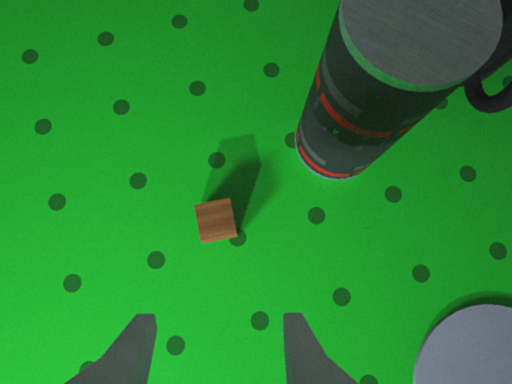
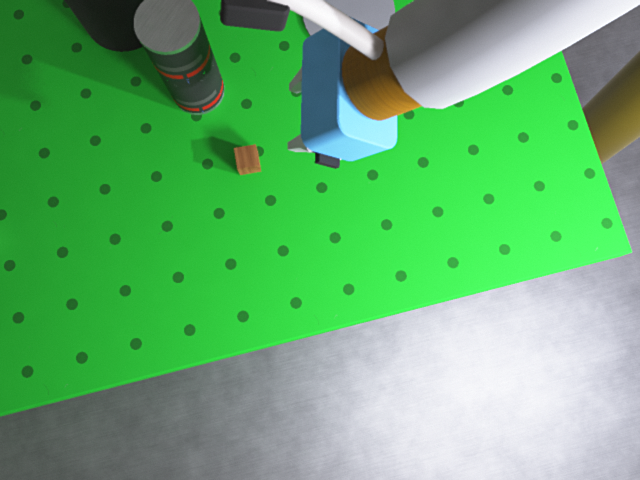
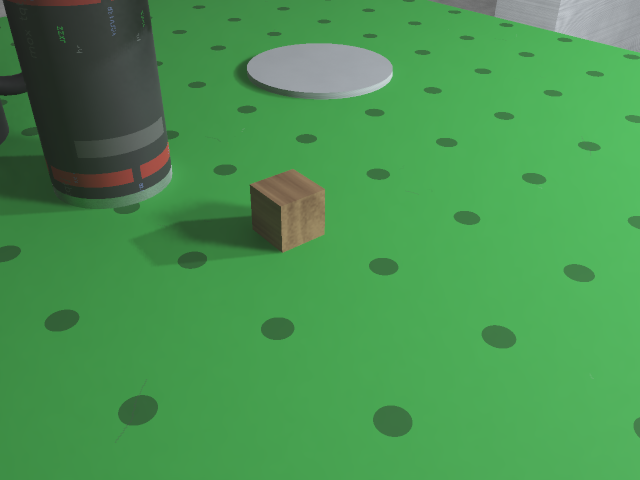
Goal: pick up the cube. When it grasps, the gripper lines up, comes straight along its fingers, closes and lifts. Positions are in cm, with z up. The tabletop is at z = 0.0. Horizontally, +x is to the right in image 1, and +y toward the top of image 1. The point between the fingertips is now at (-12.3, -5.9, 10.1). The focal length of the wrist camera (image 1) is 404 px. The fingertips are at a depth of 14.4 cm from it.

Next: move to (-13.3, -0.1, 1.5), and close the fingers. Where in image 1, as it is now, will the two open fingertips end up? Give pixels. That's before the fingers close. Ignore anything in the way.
(175, 201) and (251, 201)

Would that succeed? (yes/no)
yes

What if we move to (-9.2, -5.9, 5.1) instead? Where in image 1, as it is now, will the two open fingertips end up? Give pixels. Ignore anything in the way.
(244, 309) and (338, 308)

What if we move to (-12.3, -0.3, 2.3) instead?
(191, 202) and (270, 202)
